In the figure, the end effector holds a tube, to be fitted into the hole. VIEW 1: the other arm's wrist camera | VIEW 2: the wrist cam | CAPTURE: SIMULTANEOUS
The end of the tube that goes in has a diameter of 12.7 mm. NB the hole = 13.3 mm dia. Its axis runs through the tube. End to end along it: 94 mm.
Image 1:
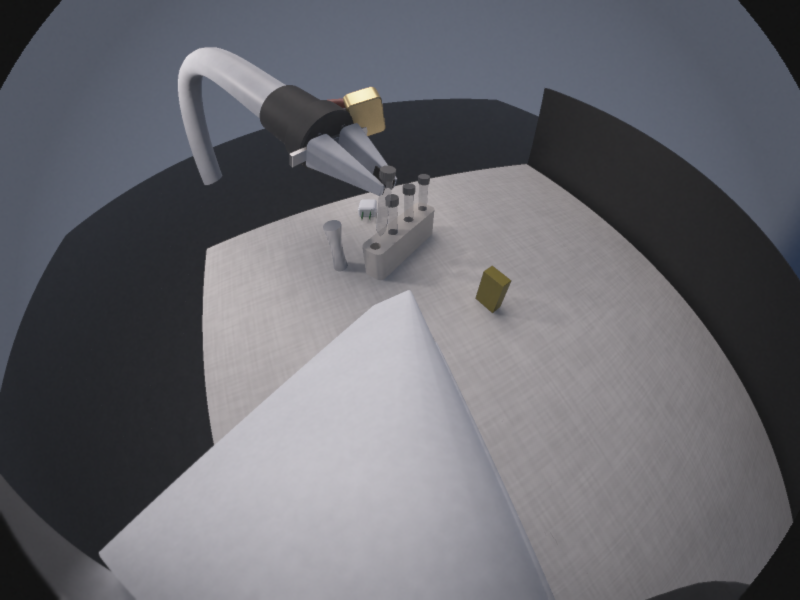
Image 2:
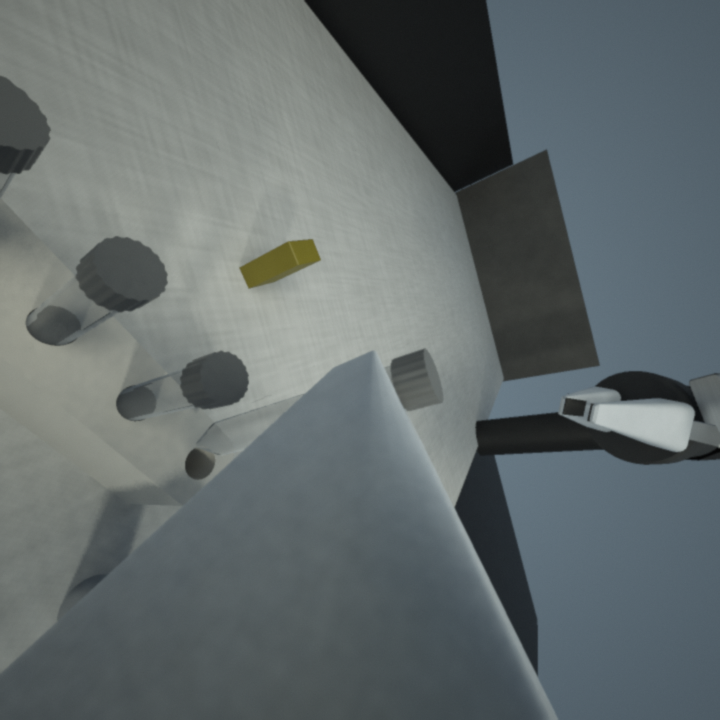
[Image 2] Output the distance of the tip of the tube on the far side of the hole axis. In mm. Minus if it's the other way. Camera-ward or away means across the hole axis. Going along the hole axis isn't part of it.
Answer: -7.0
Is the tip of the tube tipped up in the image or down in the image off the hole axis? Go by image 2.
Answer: down
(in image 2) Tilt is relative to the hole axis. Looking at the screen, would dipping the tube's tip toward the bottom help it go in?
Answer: No
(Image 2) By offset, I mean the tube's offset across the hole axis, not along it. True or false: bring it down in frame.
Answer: True
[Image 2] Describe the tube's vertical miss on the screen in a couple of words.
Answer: Too far up
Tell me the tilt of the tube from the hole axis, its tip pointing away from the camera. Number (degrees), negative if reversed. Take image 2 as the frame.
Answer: -7
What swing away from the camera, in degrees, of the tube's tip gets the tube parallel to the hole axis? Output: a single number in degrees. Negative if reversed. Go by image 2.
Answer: 7
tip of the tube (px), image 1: (380, 235)
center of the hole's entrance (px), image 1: (375, 246)
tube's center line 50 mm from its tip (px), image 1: (384, 203)
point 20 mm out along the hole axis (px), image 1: (374, 233)
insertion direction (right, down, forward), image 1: [0.01, 0.62, 0.79]
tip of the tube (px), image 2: (199, 444)
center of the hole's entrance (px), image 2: (200, 462)
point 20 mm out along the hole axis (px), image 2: (231, 460)
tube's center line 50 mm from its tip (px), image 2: (305, 413)
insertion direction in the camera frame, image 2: [-0.84, 0.21, 0.50]
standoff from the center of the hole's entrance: 10.4 mm
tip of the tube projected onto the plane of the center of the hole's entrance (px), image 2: (184, 446)
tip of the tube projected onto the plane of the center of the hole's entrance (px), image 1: (380, 241)
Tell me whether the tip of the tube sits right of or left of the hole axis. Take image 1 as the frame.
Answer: right
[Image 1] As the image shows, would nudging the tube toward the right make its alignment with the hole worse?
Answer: Yes
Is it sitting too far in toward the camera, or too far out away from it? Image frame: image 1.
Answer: Too far out away from it
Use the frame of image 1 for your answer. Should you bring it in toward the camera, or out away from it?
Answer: In toward the camera
